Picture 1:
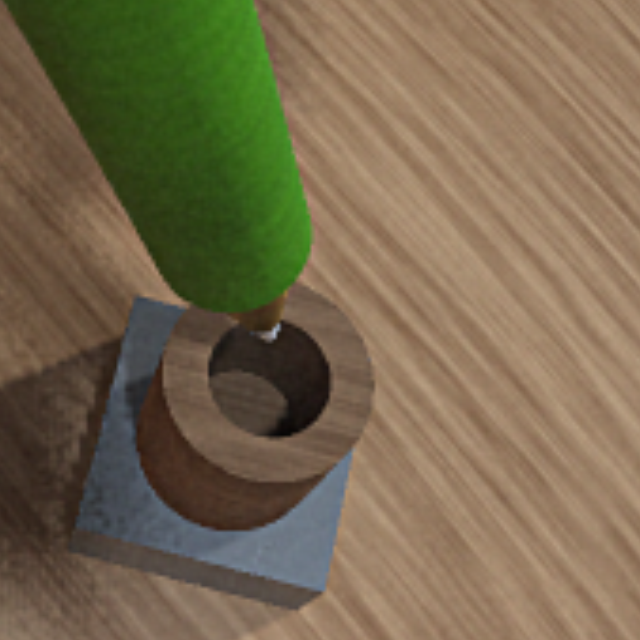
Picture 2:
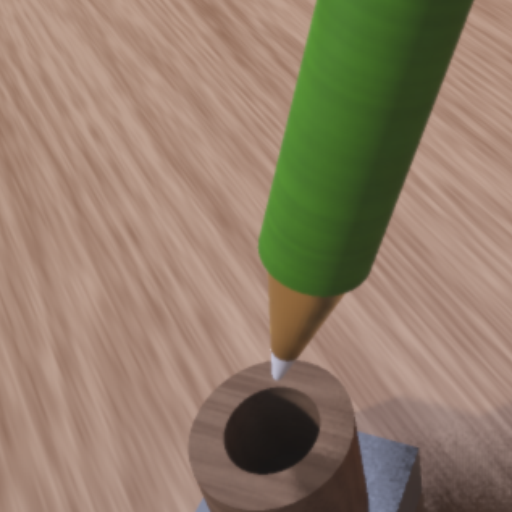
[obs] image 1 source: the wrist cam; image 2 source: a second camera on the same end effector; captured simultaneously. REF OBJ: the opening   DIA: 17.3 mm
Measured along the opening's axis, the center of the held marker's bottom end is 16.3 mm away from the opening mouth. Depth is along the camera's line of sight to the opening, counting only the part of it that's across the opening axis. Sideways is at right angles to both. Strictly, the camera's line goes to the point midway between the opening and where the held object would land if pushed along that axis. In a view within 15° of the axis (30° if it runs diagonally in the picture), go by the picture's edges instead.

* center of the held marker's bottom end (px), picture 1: x=269, y=334
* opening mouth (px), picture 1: x=270, y=377
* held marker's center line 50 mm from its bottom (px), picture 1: x=200, y=159
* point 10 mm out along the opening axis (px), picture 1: x=286, y=352
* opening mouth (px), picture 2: x=272, y=428
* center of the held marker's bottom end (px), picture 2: x=277, y=376
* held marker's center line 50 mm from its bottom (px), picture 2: x=346, y=156
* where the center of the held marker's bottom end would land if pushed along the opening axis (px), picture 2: x=291, y=428
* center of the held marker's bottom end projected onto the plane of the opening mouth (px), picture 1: x=244, y=376
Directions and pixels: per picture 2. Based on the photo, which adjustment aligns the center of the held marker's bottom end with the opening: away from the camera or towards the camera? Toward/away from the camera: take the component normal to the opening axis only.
away
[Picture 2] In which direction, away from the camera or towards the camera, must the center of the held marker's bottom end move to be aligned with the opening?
away
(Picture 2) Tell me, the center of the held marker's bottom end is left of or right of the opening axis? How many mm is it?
right, 3 mm
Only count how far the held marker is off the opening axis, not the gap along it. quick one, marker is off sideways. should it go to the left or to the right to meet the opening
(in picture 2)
to the left
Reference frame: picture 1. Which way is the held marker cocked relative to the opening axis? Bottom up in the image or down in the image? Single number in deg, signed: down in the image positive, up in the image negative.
-1
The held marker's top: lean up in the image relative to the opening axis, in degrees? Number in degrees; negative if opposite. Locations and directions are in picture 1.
-1
